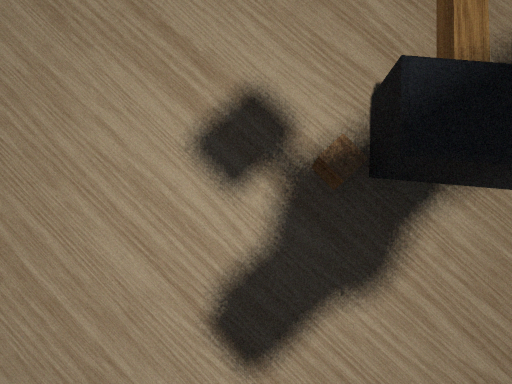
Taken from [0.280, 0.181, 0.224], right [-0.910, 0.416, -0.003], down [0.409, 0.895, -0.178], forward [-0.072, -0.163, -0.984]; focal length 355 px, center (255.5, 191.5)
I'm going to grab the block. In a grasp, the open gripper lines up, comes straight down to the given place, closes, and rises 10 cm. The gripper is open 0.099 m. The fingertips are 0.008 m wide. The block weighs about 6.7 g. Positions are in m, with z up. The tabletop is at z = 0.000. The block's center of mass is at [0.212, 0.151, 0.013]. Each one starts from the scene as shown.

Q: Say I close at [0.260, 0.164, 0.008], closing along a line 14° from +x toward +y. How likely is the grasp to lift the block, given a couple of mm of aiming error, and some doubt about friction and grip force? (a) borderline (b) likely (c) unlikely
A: c

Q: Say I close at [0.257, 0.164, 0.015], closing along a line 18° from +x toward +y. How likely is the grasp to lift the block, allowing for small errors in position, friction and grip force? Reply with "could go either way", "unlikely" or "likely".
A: unlikely

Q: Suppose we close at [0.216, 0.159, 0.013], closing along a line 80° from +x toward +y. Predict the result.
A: It's held firmly, and lifts cleanly.
